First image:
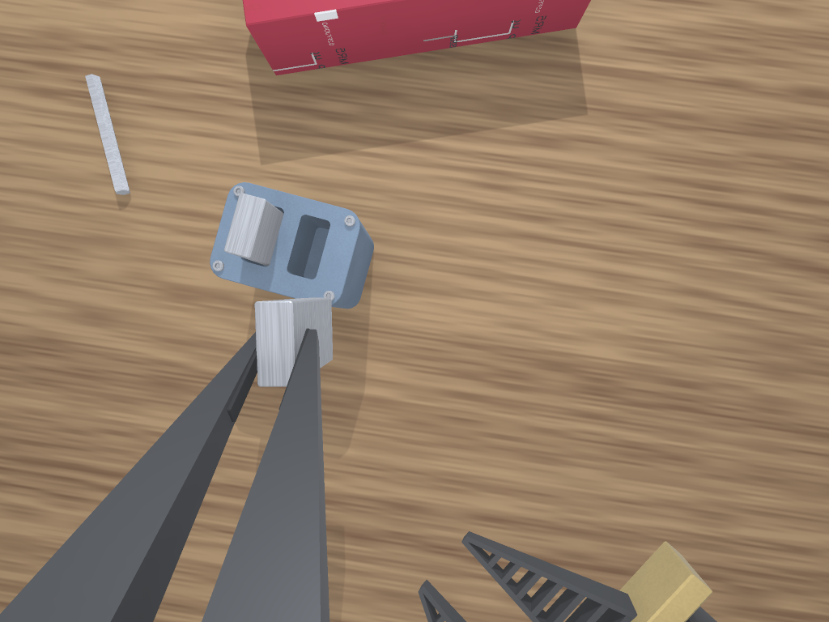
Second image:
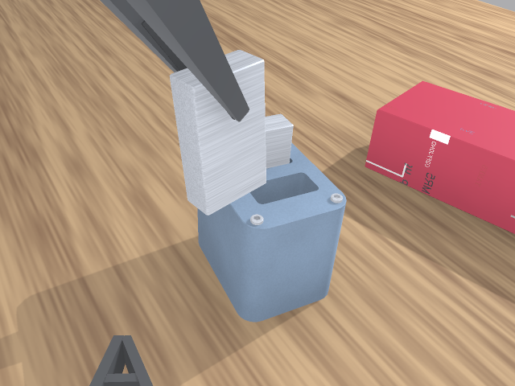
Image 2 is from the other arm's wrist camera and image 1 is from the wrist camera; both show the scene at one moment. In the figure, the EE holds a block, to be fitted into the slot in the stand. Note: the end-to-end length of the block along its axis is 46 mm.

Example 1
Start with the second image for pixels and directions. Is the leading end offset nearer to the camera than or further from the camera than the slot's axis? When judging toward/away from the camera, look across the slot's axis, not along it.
nearer
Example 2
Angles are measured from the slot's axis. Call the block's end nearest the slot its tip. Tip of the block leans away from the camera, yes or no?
Yes
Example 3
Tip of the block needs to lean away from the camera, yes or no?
No
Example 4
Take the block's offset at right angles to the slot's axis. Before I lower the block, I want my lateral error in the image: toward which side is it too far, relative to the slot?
The left.
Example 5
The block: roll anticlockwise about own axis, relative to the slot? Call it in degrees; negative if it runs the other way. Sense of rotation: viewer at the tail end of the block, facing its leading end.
16
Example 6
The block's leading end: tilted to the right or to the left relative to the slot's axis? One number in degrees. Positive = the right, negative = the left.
4
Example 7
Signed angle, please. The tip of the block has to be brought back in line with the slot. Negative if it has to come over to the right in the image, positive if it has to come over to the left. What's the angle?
4°
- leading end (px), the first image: [318, 329]
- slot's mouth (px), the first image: [308, 246]
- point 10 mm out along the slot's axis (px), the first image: [302, 243]
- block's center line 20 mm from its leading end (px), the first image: [302, 334]
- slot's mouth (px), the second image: [282, 187]
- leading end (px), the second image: [227, 191]
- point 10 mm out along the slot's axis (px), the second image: [284, 168]
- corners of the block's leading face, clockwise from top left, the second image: [186, 200], [245, 169], [267, 183], [207, 216]
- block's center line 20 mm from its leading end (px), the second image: [223, 143]
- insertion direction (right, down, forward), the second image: [-0.05, 0.80, 0.59]
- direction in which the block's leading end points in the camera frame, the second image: [0.03, 0.79, 0.61]
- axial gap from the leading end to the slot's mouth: 21.4 mm
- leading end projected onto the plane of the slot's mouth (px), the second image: [226, 237]
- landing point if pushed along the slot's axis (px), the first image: [330, 327]
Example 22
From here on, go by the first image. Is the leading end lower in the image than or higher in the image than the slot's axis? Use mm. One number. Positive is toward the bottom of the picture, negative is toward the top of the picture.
34.3
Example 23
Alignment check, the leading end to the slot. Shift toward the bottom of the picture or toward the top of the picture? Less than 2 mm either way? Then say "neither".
up
